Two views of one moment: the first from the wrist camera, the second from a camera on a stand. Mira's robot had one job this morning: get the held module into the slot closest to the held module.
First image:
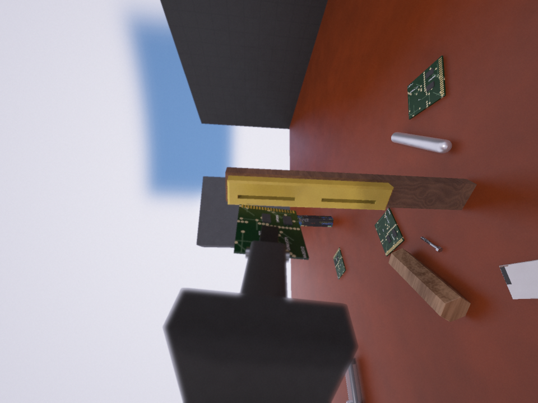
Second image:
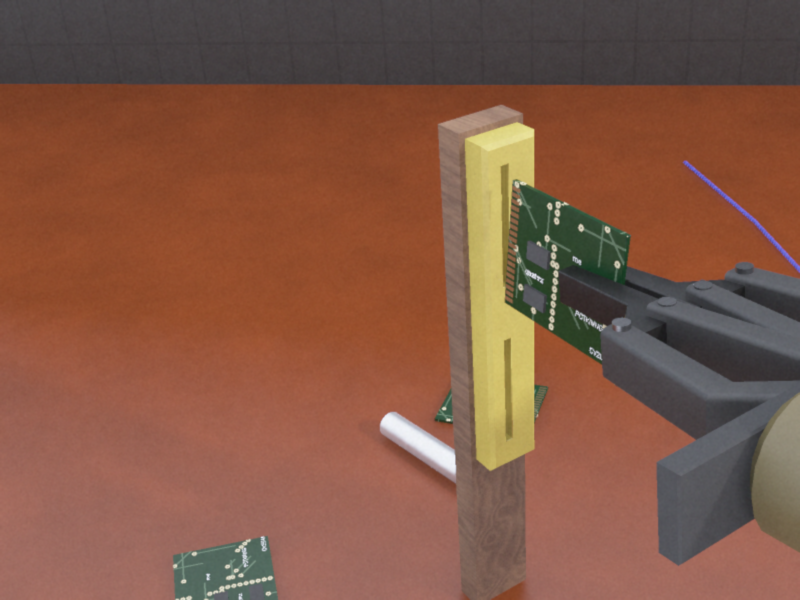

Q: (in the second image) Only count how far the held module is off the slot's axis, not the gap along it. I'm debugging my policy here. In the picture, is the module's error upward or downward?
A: Downward

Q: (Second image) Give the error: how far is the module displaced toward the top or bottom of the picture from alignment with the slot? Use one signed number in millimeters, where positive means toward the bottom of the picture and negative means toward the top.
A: +3.3 mm

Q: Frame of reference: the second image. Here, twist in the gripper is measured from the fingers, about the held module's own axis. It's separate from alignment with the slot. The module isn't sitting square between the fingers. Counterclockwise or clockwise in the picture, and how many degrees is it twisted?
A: Clockwise, 5°

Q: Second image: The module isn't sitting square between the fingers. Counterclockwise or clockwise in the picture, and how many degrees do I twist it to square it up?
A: Counterclockwise, 5°

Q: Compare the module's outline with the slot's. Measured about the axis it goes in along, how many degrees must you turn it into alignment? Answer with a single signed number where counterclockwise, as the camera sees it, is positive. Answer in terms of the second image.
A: +5 degrees

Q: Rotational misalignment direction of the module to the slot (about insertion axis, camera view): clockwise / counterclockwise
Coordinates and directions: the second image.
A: clockwise

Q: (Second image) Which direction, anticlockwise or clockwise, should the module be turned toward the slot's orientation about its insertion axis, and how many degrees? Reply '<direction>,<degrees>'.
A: anticlockwise,5

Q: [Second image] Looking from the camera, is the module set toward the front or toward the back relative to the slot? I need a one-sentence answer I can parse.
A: It is set toward the front.

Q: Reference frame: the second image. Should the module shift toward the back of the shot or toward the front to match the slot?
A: Toward the back

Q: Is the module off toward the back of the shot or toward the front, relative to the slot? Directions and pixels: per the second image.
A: Toward the front
